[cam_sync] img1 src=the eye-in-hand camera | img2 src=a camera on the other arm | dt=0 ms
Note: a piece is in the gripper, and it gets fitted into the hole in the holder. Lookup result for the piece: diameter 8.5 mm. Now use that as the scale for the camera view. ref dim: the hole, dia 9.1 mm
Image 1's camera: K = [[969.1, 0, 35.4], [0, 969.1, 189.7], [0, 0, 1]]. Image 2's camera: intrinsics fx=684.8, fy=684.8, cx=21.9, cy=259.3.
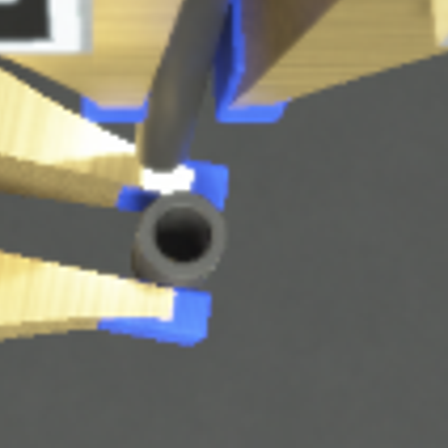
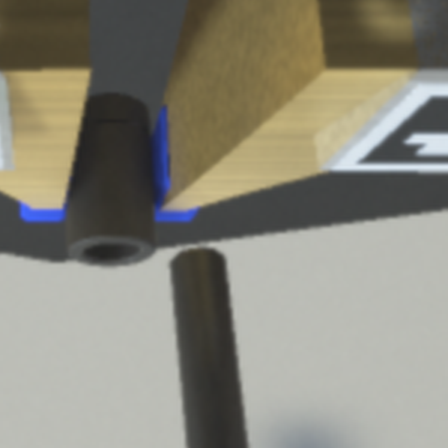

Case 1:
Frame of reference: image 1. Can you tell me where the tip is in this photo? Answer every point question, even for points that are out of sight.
(160, 151)

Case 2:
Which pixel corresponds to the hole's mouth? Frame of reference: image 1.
(182, 233)

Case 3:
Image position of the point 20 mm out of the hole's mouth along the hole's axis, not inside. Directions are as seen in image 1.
(195, 203)

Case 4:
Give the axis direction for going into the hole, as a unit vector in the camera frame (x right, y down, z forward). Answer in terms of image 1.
[0.05, 0.25, 0.97]

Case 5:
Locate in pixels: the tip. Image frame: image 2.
(196, 254)

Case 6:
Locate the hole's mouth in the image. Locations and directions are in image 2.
(111, 253)

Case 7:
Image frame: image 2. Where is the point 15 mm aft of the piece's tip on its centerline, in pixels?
(206, 350)

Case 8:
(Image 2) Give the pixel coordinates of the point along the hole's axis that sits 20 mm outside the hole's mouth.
(115, 376)

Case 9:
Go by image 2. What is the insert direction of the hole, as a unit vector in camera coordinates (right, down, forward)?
[0.02, -0.95, 0.33]

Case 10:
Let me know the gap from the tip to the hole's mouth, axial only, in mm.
2.0 mm

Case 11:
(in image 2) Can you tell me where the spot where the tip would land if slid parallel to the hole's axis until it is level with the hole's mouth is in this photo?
(195, 242)

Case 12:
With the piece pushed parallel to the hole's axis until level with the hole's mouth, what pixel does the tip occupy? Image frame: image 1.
(160, 154)

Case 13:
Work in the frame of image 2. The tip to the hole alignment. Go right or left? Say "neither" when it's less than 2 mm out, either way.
Left

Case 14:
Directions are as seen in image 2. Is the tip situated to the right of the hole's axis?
Yes

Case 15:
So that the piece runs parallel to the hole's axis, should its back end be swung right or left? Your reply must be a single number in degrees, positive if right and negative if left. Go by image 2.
-1.8

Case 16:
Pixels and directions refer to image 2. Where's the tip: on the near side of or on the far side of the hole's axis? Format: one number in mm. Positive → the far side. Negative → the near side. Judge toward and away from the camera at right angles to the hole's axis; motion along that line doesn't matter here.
-3.3

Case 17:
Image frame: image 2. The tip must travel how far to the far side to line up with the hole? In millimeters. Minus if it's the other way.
3.3
